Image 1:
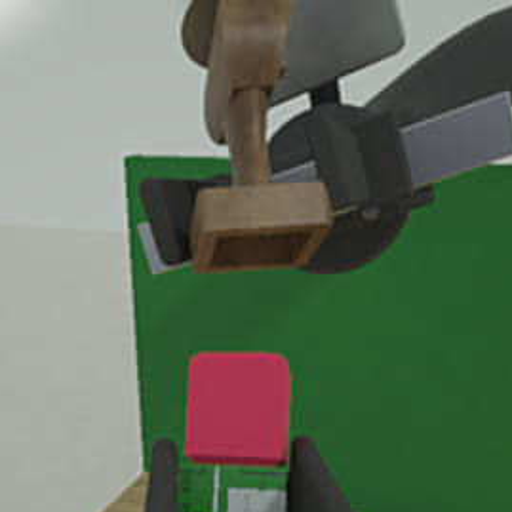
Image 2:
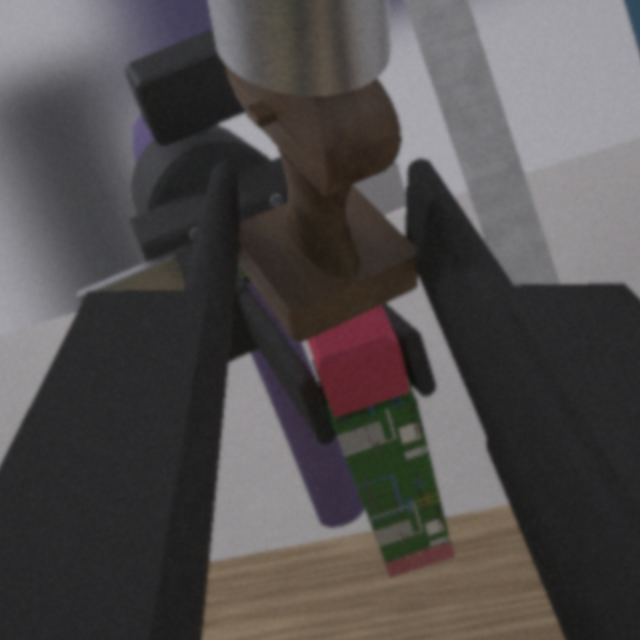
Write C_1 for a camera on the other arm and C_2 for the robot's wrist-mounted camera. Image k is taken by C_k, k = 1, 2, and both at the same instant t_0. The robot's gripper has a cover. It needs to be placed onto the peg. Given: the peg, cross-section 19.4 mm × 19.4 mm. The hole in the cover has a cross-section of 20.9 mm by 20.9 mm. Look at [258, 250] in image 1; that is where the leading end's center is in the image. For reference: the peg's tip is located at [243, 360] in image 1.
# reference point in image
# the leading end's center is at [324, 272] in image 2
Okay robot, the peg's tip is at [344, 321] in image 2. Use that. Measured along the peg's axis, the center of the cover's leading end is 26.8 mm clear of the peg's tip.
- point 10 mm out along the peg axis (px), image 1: [245, 314]
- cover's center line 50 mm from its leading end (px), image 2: [301, 57]
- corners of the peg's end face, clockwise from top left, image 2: [304, 308], [365, 286], [386, 335], [321, 357]
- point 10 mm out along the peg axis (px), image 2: [335, 294]
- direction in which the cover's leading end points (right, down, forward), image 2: [0.14, 0.76, 0.63]
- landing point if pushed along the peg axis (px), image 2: [349, 350]
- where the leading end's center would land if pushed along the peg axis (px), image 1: [253, 368]
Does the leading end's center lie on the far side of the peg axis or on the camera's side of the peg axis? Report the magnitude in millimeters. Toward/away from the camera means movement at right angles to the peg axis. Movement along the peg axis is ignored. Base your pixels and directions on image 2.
camera's side, 8.5 mm
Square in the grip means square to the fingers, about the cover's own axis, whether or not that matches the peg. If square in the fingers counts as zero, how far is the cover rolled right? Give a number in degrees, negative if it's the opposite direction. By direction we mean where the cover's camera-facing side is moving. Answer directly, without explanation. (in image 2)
26
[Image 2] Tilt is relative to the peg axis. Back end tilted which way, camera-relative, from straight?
Away from the camera.
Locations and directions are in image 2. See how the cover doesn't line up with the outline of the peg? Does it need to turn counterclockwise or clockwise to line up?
clockwise
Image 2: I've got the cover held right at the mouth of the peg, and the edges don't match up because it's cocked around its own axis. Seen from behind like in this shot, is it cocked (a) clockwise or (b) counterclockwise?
b
